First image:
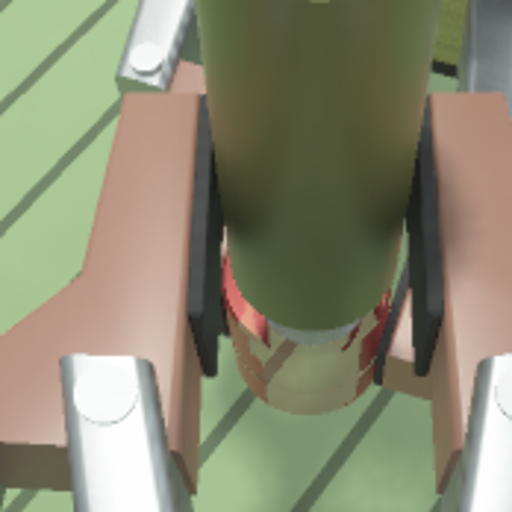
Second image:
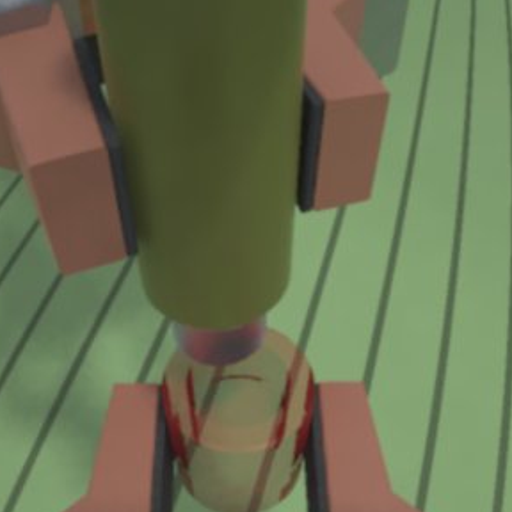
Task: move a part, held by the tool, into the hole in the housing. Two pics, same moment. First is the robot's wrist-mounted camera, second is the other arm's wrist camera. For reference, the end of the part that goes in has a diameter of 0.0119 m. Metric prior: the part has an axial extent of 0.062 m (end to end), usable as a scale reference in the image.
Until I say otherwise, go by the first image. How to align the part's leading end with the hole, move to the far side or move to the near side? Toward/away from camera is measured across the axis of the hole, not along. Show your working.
The first image: leading end at (312, 296), hole at (306, 275)
The second image: leading end at (219, 329), hole at (238, 381)
Let g be the gap along the axis, d the offset away from the first image's camera, and s the offset to the right in the first image
s ≈ 0.6 mm
In the first image it looks -2.4 mm out along the axis: 0.42 g + 0.91 d - 0.01 s = -2.4
In the second image it looks 6.6 mm out along the axis: 0.53 g - 0.8 d - 0.28 s = 6.6
Solving: g = 5.2 mm, d = -5.0 mm
Final answer: Far side
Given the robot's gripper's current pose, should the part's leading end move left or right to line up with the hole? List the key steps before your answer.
Leading end at (312, 296), hole at (306, 275)
Gap along the axis ≈ 5.2 mm
Pushed straight in, it lands at (313, 315)
Its miss has a component of 5.6 px right
Scale that way ≈ 8.68 px/mm
Offset = 5.6 / 8.68 = 0.6 mm
Final answer: Left
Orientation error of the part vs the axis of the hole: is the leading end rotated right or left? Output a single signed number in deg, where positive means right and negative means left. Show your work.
Leading end at (312, 296)
30 mm back along its center line: (315, 159)
If it were straight, that would be at (311, 155)
The difference has a component of 3.3 px right
At about 11.59 px/mm, that's 3.3 / 11.59 = 0.3 mm
Its back end leans asin(0.3 / 30) = 1° that way, so its leading end points left
Final answer: -1
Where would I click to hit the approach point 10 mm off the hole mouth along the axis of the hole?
(306, 236)
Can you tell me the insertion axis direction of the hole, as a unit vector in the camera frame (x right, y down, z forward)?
[-0.02, 0.60, 0.80]
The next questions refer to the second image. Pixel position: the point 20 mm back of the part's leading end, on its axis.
(212, 212)
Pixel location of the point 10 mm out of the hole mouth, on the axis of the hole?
(237, 335)
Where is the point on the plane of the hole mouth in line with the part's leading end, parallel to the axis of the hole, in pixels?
(220, 352)
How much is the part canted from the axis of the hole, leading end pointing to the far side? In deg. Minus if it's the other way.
-1
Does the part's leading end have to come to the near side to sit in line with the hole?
Yes
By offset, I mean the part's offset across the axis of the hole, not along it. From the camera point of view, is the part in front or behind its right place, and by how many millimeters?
Behind, 4.6 mm
